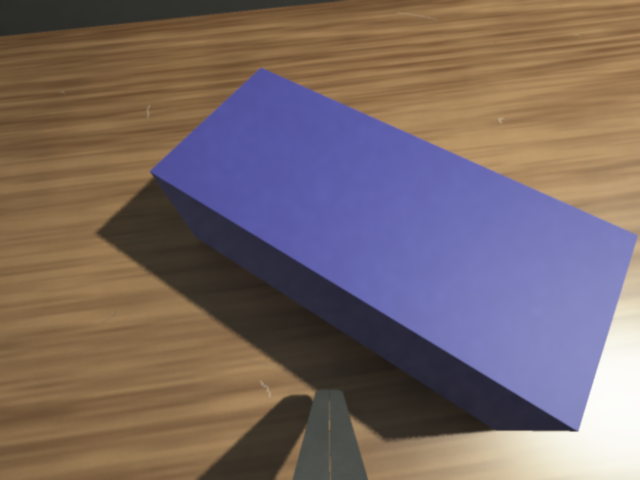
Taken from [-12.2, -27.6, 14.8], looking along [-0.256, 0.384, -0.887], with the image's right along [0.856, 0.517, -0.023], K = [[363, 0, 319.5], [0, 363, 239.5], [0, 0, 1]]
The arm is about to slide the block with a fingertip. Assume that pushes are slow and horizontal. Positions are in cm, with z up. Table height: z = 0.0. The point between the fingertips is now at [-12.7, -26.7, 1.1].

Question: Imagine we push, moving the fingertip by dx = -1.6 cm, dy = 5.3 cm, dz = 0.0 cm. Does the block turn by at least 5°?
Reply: No.

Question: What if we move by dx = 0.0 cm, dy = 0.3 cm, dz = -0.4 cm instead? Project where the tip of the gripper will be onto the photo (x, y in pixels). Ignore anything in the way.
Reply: [333, 389]
